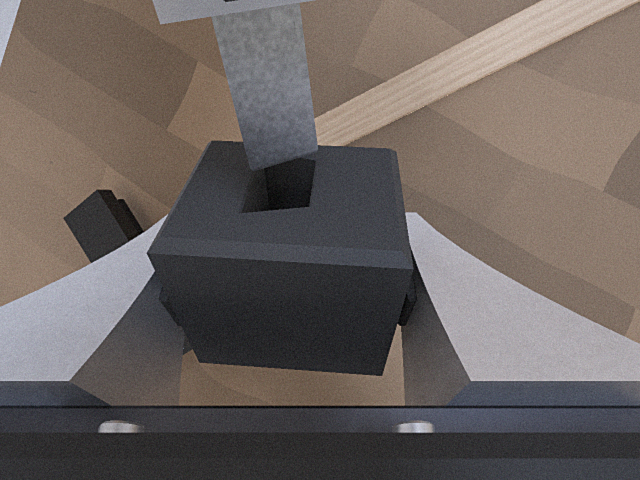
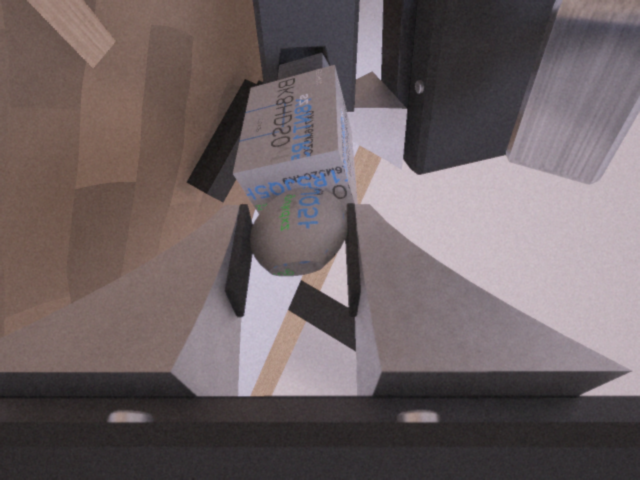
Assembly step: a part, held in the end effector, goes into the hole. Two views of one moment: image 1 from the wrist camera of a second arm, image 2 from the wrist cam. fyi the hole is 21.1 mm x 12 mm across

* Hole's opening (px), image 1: (282, 178)
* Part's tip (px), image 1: (280, 142)
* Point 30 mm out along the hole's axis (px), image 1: (268, 1)
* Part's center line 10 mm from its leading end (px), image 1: (269, 85)
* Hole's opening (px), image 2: (303, 65)
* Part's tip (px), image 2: (305, 73)
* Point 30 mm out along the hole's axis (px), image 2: (312, 102)
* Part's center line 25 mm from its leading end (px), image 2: (303, 117)
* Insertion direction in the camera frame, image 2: [-0.12, -0.71, 0.70]
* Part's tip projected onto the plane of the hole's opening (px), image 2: (303, 65)
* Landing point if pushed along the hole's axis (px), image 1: (283, 178)
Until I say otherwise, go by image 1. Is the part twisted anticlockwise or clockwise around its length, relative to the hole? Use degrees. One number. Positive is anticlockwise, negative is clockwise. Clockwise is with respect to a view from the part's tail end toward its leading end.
15
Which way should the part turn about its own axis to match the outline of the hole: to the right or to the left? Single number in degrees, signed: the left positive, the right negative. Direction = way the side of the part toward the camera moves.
15
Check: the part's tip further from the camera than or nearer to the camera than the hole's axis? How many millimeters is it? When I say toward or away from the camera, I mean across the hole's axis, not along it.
0 mm
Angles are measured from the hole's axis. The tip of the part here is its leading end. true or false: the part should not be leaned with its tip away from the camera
false
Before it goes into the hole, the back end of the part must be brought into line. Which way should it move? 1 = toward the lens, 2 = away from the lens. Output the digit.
1
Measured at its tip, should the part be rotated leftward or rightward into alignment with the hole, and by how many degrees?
Leftward, 6°
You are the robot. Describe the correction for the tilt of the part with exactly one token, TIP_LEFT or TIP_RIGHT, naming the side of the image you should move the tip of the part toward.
TIP_LEFT
